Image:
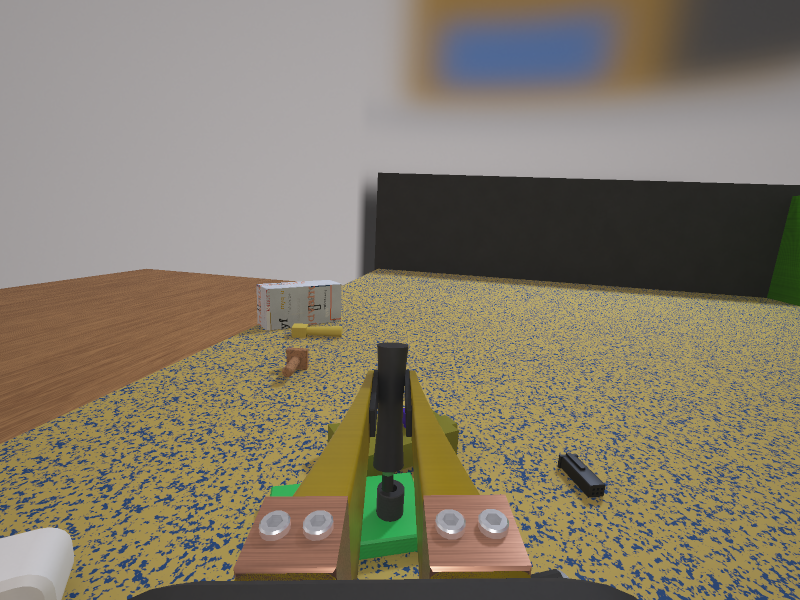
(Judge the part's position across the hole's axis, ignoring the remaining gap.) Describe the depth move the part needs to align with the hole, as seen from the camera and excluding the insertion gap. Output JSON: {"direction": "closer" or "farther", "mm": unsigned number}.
{"direction": "farther", "mm": 3.0}

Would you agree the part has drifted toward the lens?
Yes

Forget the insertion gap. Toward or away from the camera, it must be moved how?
Away from the camera

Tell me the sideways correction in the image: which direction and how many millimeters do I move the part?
Right, 1.6 mm

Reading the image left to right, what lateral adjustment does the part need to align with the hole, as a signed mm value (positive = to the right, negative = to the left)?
+1.6 mm

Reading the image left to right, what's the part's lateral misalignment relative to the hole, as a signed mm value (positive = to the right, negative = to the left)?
-1.6 mm

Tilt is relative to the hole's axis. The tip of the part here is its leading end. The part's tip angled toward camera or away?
toward
